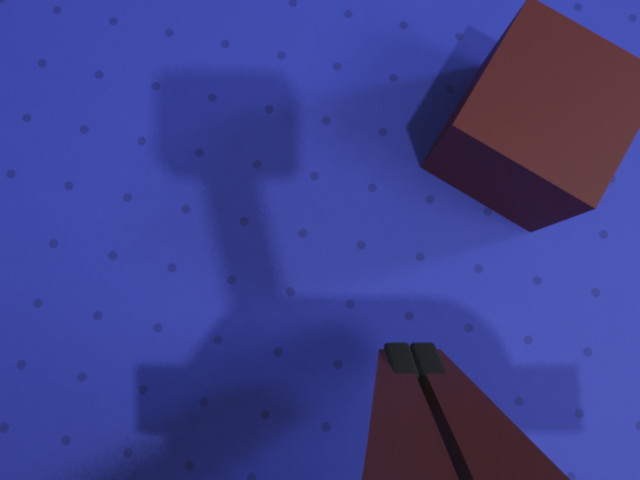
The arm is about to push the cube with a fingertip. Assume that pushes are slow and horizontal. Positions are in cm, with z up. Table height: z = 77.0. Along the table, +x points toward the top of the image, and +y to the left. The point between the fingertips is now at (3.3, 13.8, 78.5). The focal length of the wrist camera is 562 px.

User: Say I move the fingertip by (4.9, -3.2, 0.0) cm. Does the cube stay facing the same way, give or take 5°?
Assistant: No
